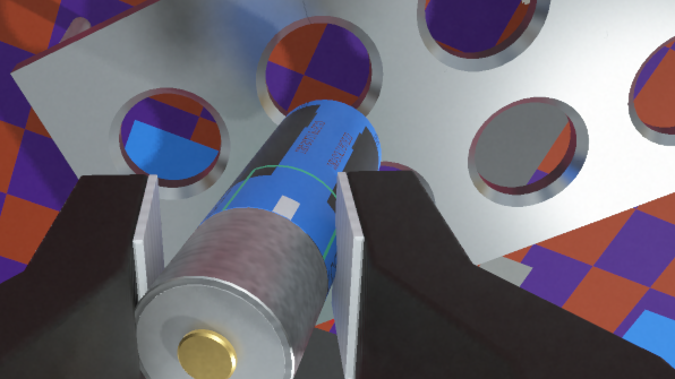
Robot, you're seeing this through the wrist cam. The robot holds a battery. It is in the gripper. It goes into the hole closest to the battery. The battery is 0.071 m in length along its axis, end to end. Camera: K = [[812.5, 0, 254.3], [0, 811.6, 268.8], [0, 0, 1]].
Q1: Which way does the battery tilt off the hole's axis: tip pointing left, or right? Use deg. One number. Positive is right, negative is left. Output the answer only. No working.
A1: 15.5
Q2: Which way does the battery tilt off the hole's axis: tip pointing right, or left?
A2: right
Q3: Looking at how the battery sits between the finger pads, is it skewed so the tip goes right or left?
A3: right
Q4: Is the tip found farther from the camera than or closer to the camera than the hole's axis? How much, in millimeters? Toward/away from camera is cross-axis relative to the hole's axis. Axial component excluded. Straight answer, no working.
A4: 8 mm farther
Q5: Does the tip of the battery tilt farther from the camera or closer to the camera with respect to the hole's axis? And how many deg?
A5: 7.9° farther
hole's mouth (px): (319, 79)
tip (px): (327, 152)
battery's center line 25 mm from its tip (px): (296, 204)
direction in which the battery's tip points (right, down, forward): [0.28, -0.47, 0.84]
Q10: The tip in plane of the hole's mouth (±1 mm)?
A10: no
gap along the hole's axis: 18 mm
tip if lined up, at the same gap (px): (327, 112)
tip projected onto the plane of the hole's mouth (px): (319, 117)
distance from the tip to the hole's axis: 8 mm
